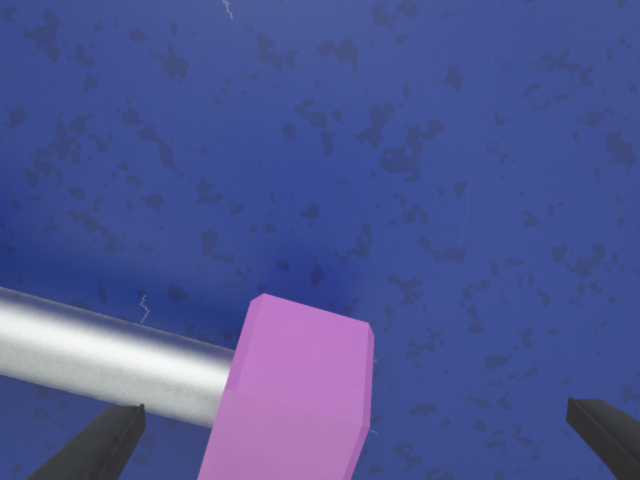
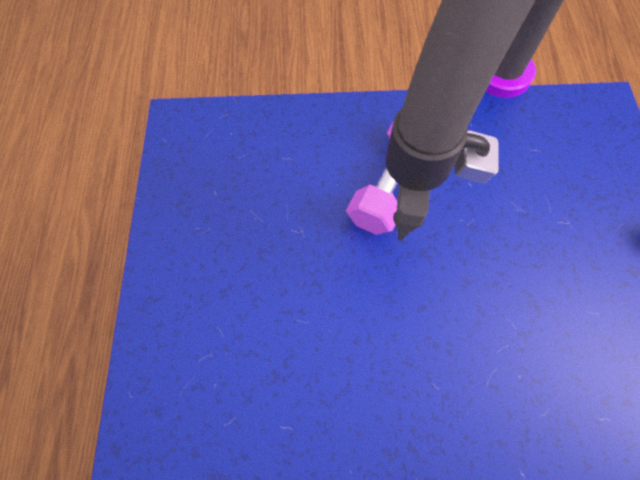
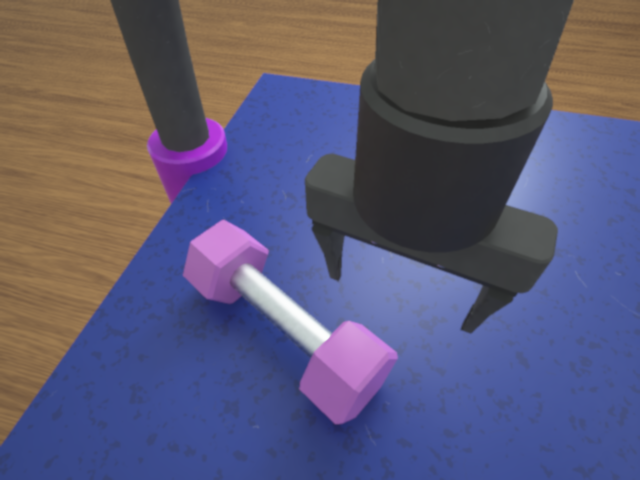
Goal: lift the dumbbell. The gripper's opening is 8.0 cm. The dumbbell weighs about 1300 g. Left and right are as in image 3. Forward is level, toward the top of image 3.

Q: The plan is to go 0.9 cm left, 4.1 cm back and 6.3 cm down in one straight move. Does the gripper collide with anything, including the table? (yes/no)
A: yes
